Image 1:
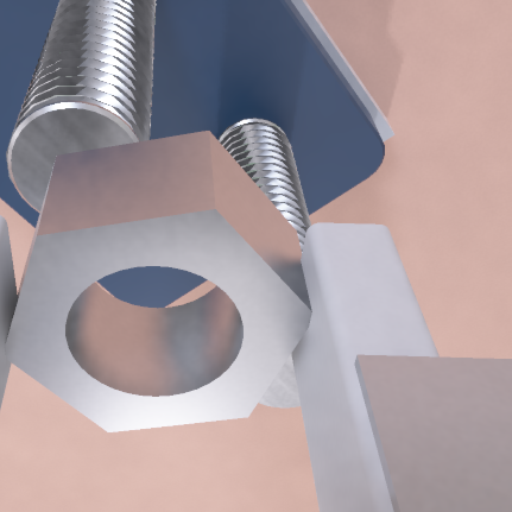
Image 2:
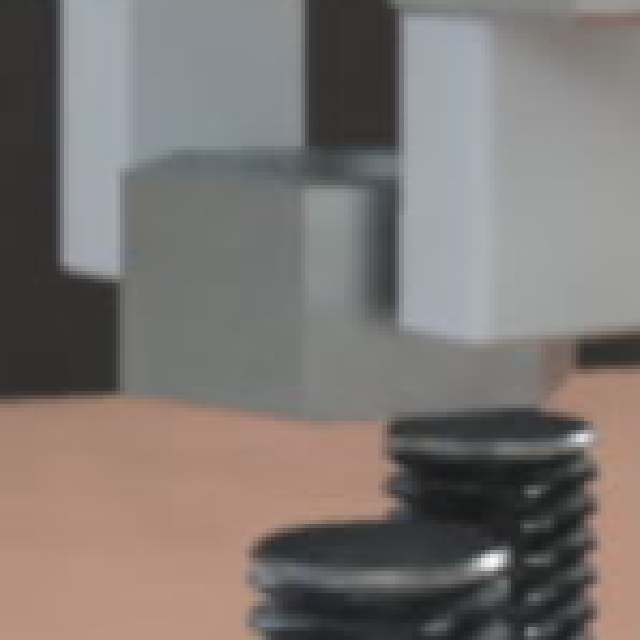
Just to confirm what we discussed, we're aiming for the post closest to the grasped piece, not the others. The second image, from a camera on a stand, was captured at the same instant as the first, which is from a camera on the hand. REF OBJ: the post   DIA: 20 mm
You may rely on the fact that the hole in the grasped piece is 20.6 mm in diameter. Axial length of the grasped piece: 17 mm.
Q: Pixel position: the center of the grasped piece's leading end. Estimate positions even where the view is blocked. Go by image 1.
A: x=156, y=249

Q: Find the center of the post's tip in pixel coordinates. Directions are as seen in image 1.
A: x=76, y=169

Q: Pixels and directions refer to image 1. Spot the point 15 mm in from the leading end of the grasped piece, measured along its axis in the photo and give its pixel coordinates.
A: x=154, y=325

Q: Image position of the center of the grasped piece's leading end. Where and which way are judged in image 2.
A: x=354, y=384

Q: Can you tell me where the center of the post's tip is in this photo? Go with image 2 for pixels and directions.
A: x=380, y=544

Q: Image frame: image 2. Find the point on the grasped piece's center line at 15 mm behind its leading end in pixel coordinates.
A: x=355, y=191

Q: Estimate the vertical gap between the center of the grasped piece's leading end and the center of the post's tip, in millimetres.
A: 9.9 mm

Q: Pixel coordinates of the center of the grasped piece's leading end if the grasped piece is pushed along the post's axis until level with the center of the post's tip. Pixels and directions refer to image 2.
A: x=353, y=510

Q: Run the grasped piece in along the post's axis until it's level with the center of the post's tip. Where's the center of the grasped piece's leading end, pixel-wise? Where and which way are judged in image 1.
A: x=157, y=209

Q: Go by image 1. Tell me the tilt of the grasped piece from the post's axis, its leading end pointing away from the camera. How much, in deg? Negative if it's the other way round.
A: 0.0

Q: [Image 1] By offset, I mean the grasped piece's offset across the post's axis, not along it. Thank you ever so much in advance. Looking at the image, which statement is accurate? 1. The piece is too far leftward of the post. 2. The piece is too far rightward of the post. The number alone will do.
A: 2

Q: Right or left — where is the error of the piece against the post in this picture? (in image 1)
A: Right

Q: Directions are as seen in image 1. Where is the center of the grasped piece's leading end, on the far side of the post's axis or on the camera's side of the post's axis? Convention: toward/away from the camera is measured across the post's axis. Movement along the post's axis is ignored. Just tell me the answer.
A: far side

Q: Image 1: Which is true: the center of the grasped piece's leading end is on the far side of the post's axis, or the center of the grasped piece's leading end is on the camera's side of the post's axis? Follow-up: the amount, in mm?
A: far side, 4.8 mm
